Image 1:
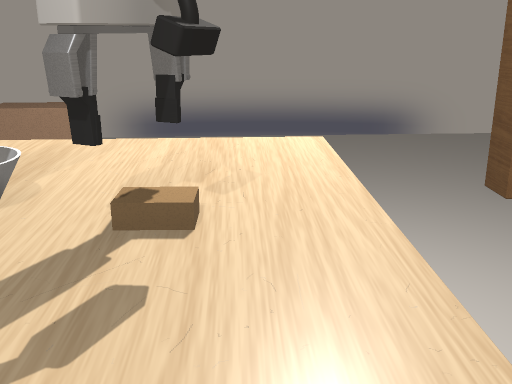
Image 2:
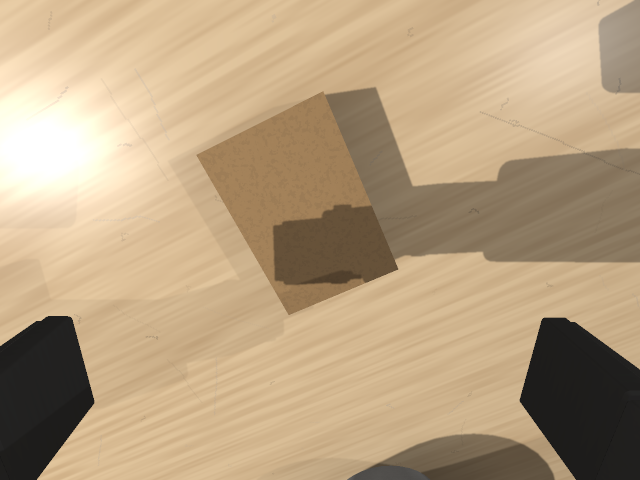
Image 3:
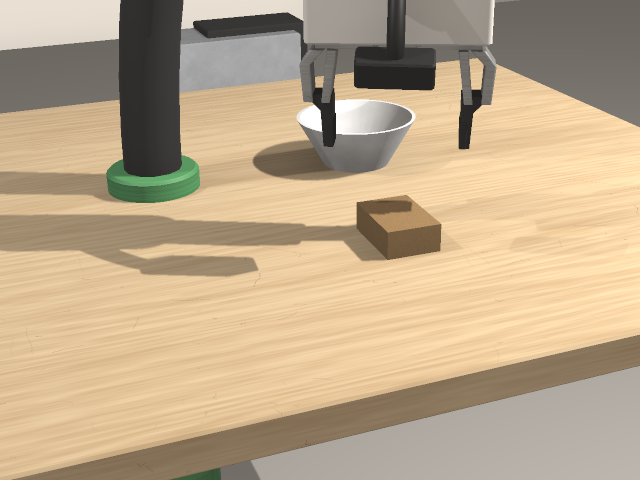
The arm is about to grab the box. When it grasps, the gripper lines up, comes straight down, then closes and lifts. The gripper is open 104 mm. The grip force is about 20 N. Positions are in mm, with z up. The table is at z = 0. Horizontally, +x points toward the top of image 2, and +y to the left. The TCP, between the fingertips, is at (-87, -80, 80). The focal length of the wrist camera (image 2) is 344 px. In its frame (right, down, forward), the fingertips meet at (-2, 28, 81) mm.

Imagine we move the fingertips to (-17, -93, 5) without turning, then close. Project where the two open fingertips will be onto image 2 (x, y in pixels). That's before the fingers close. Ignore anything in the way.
(202, 64) and (483, 70)

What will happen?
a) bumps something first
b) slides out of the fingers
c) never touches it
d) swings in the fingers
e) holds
b

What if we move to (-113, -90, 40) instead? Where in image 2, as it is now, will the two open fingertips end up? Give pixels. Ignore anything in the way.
(196, 344) and (476, 344)

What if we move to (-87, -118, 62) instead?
(259, 316) and (620, 317)

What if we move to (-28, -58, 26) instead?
(75, 93) and (400, 99)

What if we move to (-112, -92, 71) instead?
(166, 411) and (531, 409)

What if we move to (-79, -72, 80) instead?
(36, 333) and (499, 334)

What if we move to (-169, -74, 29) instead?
(184, 432) and (412, 431)
